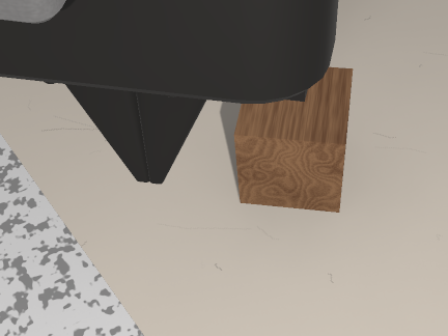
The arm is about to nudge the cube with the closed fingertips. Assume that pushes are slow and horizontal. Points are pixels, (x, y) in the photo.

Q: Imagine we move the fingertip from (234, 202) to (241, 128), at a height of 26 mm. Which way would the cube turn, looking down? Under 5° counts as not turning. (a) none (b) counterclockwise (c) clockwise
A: c
